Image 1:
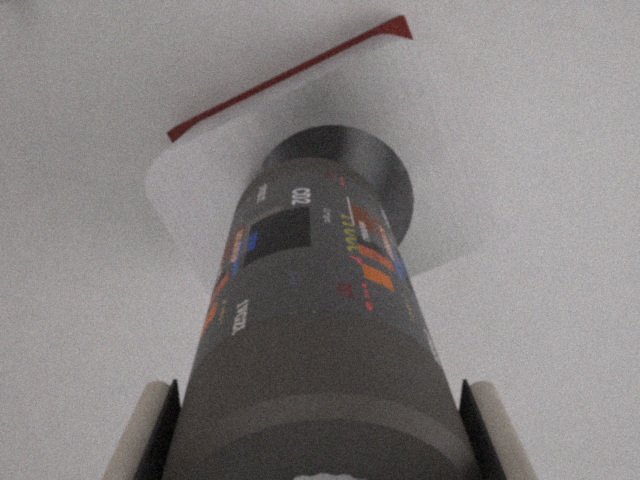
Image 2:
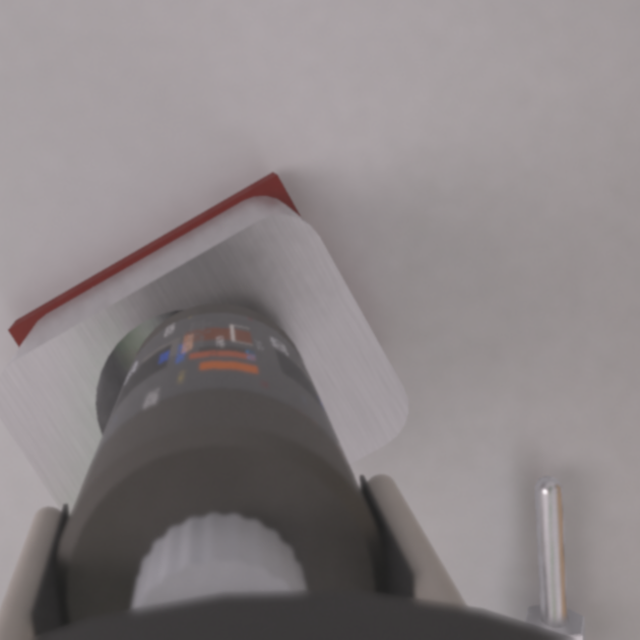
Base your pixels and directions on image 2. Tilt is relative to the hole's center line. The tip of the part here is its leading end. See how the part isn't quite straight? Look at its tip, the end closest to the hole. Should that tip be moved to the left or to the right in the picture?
Left

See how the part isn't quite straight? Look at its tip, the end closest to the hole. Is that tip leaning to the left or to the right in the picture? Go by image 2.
Right

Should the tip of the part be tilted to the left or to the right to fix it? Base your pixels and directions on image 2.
The tip should be tilted to the left.

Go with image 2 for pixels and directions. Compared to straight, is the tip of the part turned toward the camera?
No

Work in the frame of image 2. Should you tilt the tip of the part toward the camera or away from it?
toward

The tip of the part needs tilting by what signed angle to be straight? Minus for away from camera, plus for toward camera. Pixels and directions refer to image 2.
+3°

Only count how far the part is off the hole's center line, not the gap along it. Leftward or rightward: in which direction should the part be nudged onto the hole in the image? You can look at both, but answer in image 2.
Leftward

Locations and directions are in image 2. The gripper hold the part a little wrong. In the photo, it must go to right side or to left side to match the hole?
Left side

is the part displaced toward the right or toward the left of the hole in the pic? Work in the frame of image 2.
toward the right

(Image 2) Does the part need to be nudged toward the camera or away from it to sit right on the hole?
Away from it

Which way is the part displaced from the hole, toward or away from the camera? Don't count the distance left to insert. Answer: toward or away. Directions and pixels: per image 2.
toward

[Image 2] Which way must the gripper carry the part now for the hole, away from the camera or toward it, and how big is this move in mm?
Away from the camera, 5 mm.
